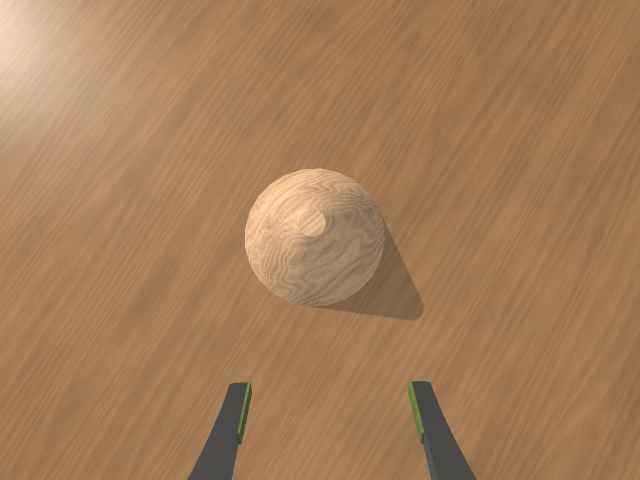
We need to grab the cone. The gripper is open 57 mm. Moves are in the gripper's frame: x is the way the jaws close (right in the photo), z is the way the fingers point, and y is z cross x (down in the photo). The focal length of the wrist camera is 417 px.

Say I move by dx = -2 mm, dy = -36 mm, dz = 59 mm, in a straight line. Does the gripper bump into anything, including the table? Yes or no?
No
